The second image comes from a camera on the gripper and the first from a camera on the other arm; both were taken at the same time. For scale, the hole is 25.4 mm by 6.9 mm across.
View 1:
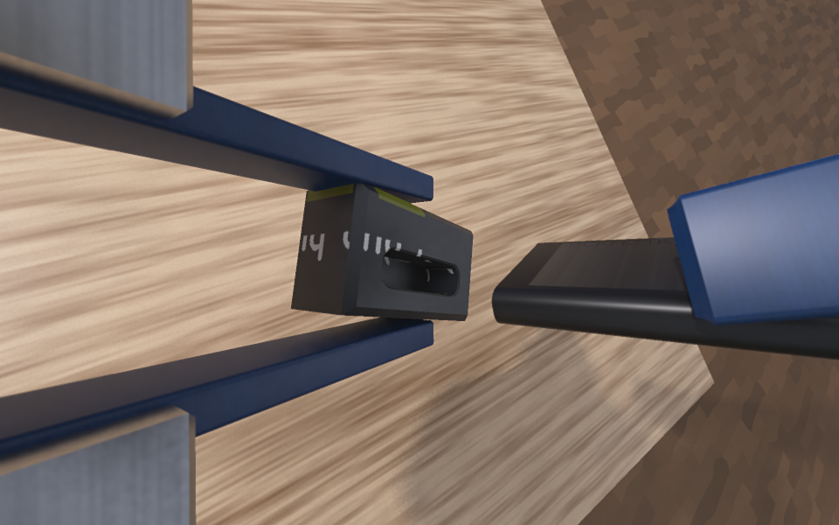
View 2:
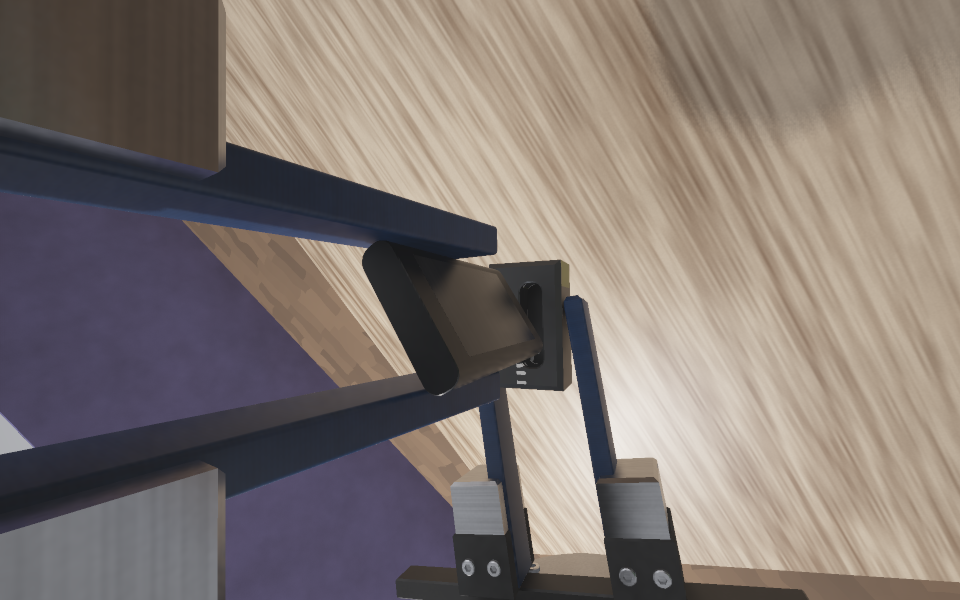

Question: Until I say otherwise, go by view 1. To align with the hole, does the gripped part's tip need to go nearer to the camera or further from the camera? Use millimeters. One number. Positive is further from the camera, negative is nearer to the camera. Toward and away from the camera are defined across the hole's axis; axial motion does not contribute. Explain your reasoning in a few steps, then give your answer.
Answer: View 1: tip at (521, 278), hole at (426, 275)
View 2: tip at (511, 312), hole at (531, 325)
Let g be the gap along the axis, d the offset away from view 1's camera, and s the offset downward in view 1
s ≈ 0.3 mm
In view 1 it looks 17.0 mm out along the axis: 0.8 g + 0.6 d = 17.0
In view 2 it looks -3.9 mm across the axis (down is positive): -1.0 d + 0.02 s = -3.9
Solving: g = 18.3 mm, d = 3.9 mm
Answer: -3.9
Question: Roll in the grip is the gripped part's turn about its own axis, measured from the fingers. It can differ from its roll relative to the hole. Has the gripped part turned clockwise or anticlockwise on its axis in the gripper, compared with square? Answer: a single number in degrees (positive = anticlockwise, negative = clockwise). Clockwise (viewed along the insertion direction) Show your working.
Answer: Across its tip, its midline runs from (518, 262) to (523, 294)
Square in the fingers, that would run from (522, 261) to (520, 295)
So it's rolled about 31° anticlockwise
Answer: 31
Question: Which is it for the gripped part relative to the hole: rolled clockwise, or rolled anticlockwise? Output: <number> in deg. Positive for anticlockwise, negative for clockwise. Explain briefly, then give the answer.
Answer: Across its tip, its midline runs from (518, 262) to (523, 294)
Matched to the hole, that would run from (522, 261) to (520, 295)
So it's rolled about 31° anticlockwise
Answer: 31
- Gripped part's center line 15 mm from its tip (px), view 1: (616, 280)
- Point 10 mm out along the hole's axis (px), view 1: (469, 275)
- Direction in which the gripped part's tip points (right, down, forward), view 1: [-0.79, 0.01, 0.62]
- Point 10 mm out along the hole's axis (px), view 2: (521, 326)
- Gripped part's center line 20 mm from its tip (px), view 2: (481, 313)
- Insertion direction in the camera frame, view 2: [0.38, 0.02, 0.92]
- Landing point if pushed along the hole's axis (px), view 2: (530, 311)
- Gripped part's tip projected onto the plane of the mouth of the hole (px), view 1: (437, 276)
